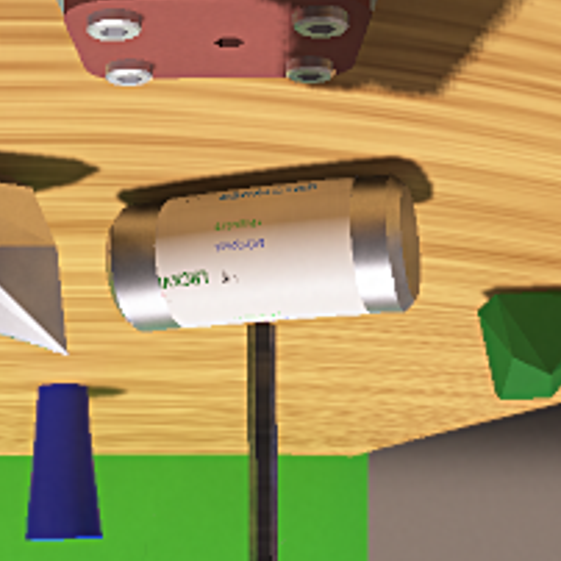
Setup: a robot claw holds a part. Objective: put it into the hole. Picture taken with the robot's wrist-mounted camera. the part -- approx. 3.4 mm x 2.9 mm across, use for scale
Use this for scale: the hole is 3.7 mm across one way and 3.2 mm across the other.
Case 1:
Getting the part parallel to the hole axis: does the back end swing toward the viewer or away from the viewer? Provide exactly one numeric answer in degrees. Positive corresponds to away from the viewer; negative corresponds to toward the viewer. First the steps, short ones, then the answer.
If it were straight, the part would be seen about 85° from end-on
It's seen about 85° from end-on
Its back end leans 85 - 85 = 0°
Final answer: 0
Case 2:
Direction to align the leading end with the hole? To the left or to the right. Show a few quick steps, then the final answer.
Leading end at (261,323), hole at (229,42)
Gap along the axis ≈ 34.3 mm
Pushed straight in, it lands at (257,46)
Its miss has a component of 27.8 px to the right
Scale that way ≈ 8.63 px/mm
Offset = 27.8 / 8.63 = 3.2 mm
Final answer: left
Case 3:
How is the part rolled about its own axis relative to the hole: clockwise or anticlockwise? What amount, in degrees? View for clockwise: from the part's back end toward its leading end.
Hard to tell from this view: probably between 41 degrees clockwise and 3 degrees anticlockwise. I'd look again from closer, or from another side.
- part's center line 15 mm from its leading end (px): (262,451)
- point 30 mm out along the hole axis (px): (232,285)
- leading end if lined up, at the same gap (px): (233,322)
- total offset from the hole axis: 3.6 mm
